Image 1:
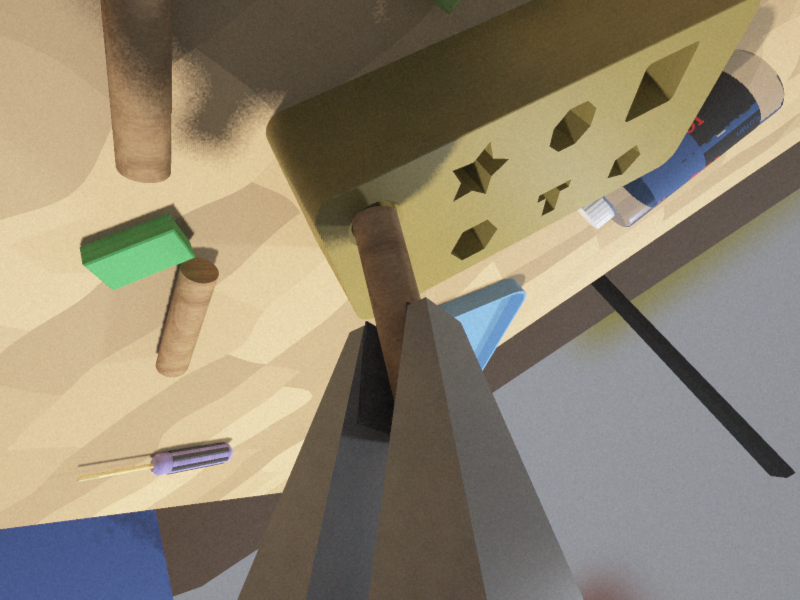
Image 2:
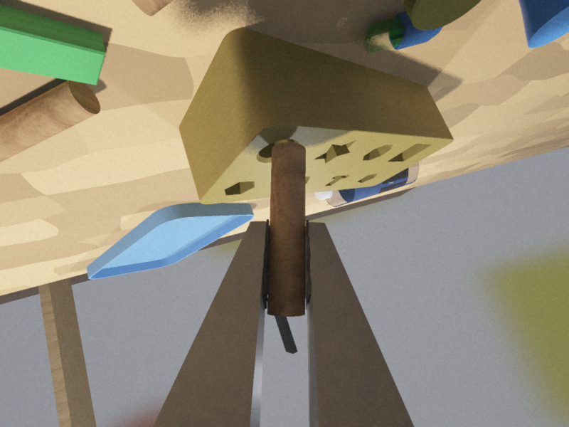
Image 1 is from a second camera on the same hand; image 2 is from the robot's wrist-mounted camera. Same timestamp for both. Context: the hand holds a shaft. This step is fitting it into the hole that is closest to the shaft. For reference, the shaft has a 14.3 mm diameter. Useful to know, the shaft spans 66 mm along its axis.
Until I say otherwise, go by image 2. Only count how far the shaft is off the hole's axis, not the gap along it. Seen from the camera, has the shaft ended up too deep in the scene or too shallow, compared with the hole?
Too shallow

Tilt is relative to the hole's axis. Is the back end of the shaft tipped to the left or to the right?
left

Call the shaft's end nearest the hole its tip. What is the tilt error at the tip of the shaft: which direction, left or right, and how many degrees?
Right, 20.0°

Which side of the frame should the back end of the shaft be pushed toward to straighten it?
Right

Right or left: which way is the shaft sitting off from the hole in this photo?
right

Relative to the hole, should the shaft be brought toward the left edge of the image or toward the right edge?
It should be brought toward the left edge.

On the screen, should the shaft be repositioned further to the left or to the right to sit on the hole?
It should be repositioned further to the left.
